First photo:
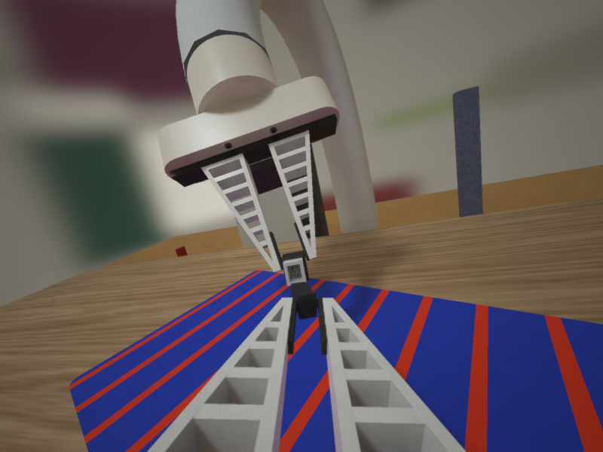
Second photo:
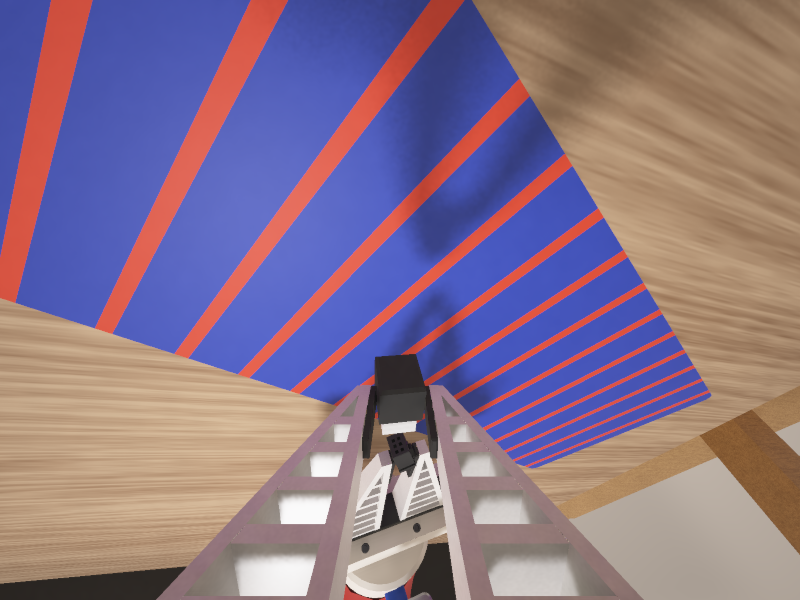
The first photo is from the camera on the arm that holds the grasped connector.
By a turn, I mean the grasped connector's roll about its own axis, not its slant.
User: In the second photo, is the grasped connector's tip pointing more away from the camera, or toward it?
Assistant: toward
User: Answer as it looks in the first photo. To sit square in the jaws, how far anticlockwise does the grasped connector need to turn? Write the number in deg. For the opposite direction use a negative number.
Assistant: -1
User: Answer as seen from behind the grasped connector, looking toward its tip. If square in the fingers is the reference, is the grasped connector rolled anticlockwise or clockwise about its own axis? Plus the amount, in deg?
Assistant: 1° anticlockwise
